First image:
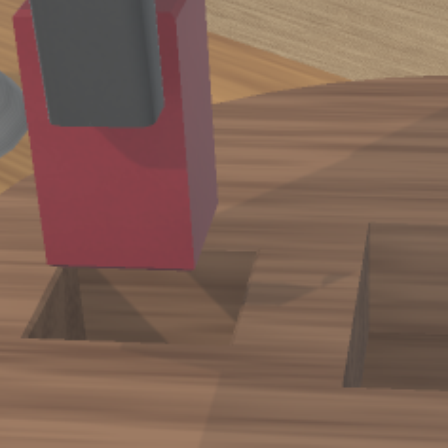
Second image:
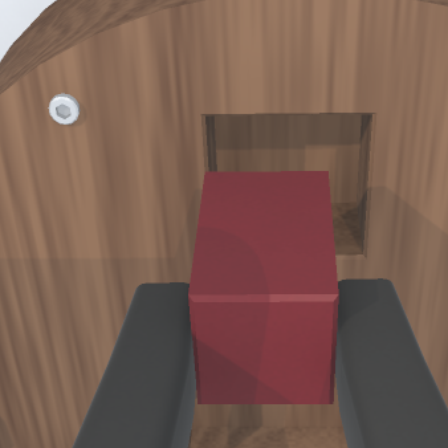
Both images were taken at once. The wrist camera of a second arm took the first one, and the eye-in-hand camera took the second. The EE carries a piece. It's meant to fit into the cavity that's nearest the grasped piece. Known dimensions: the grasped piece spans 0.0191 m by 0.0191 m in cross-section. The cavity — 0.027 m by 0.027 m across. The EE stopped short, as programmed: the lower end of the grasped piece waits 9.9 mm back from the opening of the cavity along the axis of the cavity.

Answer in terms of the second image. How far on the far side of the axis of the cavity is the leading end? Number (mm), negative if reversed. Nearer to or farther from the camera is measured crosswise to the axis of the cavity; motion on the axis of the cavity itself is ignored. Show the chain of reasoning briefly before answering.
The second image: leading end at x=267, y=222, cavity at x=288, y=191
The first image: leading end at x=136, y=237, cavity at x=146, y=289
Let g be the gap along the axis, d the offset away from the second image's camera, and s the offset to the right in the second image
s ≈ -3.5 mm
In the second image it looks 4.9 mm out along the axis: 0.49 g + 0.87 d + 0.02 s = 4.9
In the first image it looks 7.1 mm out along the axis: 0.88 g - 0.12 d + 0.46 s = 7.1
Solving: g = 9.9 mm, d = 0.1 mm
Answer: 0.1
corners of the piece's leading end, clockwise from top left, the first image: x=85, y=205, x=212, y=209, x=190, y=271, x=54, y=266
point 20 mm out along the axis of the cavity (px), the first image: x=133, y=155
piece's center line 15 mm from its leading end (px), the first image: x=125, y=131
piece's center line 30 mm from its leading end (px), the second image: x=264, y=338
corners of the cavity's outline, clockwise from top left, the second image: x=205, y=117, x=372, y=116, x=363, y=256, x=213, y=257
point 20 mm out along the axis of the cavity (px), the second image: x=289, y=256
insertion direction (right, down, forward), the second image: [0.02, -0.64, 0.77]
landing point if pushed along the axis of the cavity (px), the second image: x=267, y=191
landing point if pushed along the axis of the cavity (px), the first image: x=142, y=302
